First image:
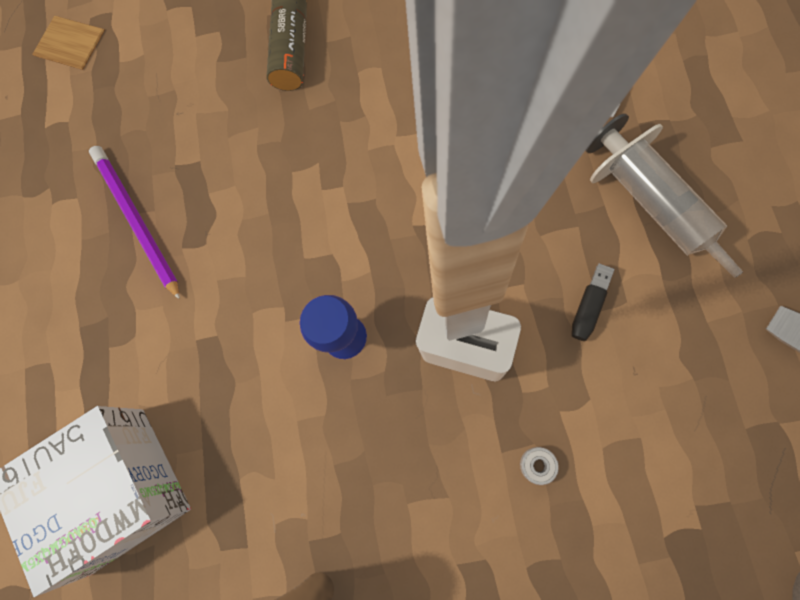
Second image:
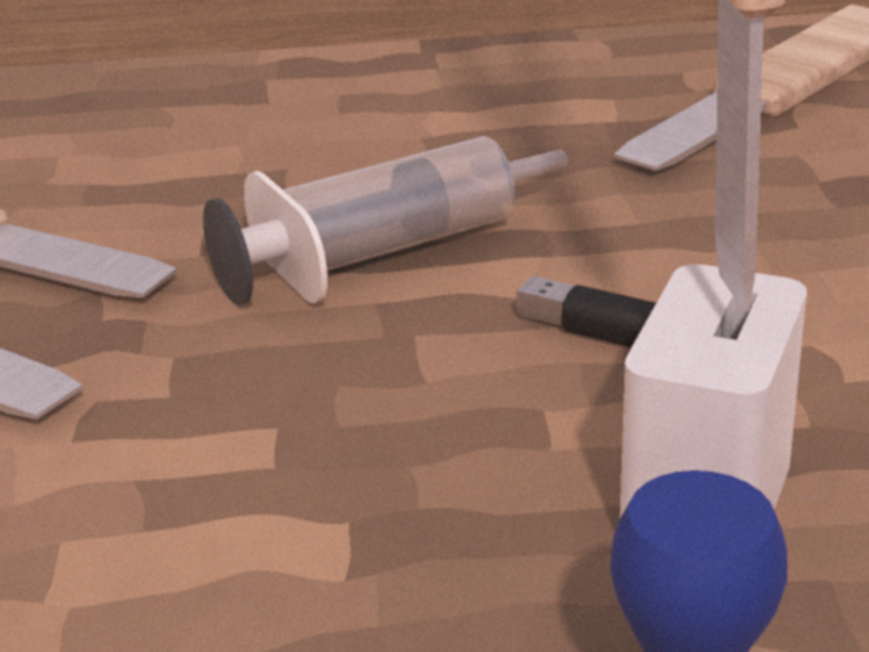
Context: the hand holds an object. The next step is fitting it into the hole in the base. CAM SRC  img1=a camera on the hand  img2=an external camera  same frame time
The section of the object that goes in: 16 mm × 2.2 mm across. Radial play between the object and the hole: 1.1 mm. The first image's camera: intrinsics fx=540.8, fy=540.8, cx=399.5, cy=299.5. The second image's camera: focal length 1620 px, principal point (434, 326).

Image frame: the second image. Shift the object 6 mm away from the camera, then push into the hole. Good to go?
No. Swing the object's back end 2° right, pivoting on its bottom. Twist it 31° clockwise, as seen from its back end. Then make that move, and guide it straight in.
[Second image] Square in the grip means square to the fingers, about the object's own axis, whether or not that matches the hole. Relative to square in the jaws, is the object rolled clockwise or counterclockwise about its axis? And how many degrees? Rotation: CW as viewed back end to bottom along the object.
0°
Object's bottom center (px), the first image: (464, 335)
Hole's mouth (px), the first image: (477, 341)
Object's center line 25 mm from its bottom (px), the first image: (466, 321)
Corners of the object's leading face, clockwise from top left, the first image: (448, 338), (479, 330), (480, 332), (449, 340)
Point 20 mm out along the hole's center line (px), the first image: (479, 333)
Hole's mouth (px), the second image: (736, 314)
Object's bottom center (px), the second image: (734, 292)
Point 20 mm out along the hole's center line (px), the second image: (743, 218)
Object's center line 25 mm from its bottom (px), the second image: (736, 166)
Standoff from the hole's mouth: 8 mm
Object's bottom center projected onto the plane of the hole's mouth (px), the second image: (731, 330)
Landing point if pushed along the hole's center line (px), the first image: (464, 338)
